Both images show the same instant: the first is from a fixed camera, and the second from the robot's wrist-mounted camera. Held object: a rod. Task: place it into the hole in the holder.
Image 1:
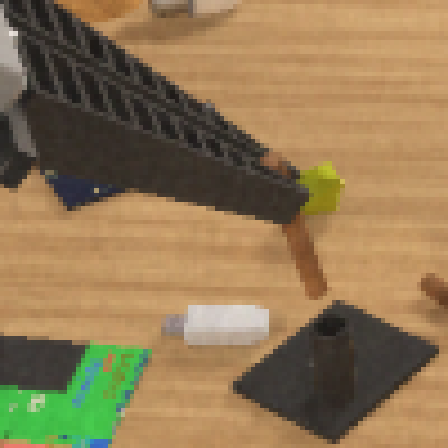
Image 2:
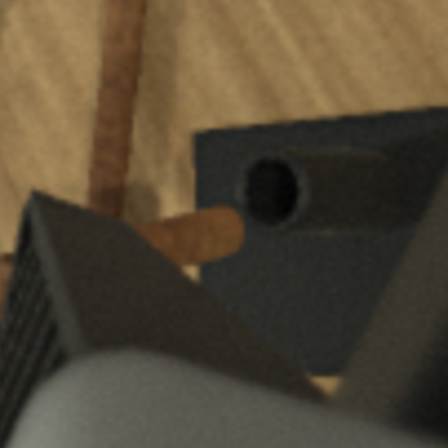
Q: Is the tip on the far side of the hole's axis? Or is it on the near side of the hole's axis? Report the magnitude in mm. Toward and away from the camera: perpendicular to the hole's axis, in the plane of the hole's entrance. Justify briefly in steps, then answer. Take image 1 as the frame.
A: Image 1: tip at (317, 291), hole at (329, 325)
Image 2: tip at (222, 231), hole at (269, 191)
Let g be the gap along the axis, d the offset away from image 1's camera, and s the offset to the right in image 1
s ≈ -2.7 mm
In image 1 it looks 9.7 mm out along the axis: 0.77 g + 0.64 d = 9.7
In image 2 it looks 5.1 mm across the axis (down is positive): 0.73 d - 0.69 s = 5.1
Solving: g = 8.9 mm, d = 4.4 mm
Answer: Far side, 4.4 mm
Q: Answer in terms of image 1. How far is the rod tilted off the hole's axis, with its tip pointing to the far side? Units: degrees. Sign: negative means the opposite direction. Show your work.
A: If it were straight, the rod would be seen about 51° from end-on
It's seen about 49° from end-on
Its rear end leans 51 - 49 = 2° to the near side, so its tip points to the far side
Answer: 2
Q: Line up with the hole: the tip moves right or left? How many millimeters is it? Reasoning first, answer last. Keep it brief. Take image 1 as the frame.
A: Tip at (317, 291), hole at (329, 325)
Gap along the axis ≈ 9.0 mm
Pushed straight in, it lands at (319, 315)
Its miss has a component of 9.6 px left
Scale that way ≈ 3.57 px/mm
Offset = 9.6 / 3.57 = 2.7 mm
Answer: Right, 2.7 mm
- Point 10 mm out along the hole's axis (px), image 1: (327, 297)
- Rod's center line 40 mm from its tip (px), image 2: (42, 277)
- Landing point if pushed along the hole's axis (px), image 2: (263, 229)
